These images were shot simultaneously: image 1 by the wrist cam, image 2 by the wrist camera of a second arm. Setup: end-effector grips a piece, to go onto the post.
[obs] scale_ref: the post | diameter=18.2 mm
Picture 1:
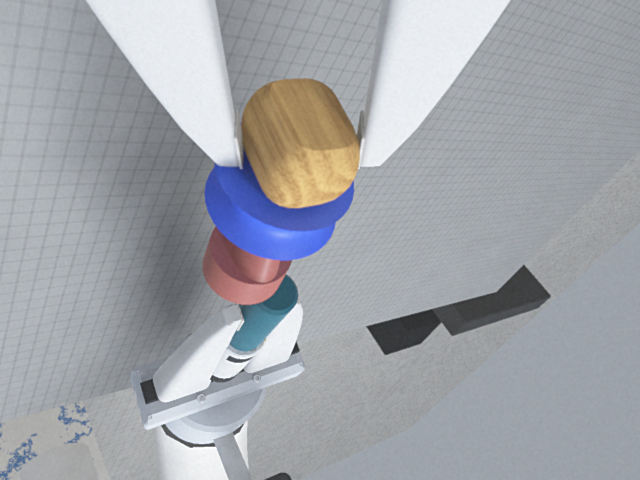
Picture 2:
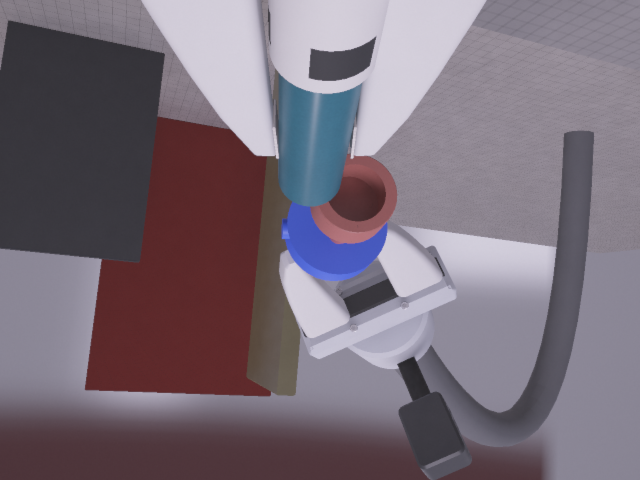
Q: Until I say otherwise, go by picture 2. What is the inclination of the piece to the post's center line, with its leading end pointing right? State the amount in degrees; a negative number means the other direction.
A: 5

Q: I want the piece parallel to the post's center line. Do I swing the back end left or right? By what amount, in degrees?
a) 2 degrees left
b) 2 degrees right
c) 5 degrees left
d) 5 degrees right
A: d
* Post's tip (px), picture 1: [276, 291]
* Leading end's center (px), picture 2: [356, 192]
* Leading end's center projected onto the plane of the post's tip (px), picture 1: [231, 287]
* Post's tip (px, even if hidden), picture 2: [309, 180]
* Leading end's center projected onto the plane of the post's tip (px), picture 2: [364, 164]
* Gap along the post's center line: 18.6 mm
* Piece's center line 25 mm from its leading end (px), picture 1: [260, 228]

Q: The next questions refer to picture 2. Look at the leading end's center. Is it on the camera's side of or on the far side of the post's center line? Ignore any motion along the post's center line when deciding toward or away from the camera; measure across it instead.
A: Far side
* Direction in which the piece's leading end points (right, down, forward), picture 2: [0.13, -0.24, -0.96]

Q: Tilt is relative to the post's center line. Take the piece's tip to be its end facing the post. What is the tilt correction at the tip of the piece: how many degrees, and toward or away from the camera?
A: 7° away from the camera
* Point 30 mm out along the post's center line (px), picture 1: [300, 260]
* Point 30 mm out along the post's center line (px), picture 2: [304, 221]
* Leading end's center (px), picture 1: [242, 269]
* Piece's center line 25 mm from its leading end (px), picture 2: [343, 214]

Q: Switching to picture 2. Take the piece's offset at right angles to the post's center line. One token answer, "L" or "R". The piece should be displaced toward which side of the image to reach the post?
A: L
